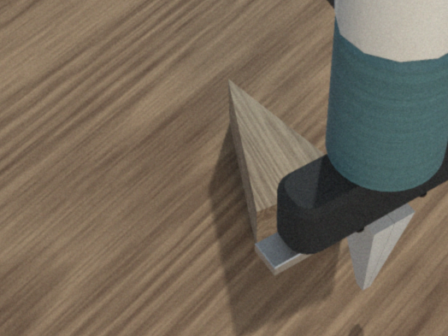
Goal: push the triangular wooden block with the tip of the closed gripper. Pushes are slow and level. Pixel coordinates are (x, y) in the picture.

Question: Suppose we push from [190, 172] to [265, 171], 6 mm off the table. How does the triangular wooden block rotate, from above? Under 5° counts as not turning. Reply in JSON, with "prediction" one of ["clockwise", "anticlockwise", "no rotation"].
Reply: {"prediction": "clockwise"}
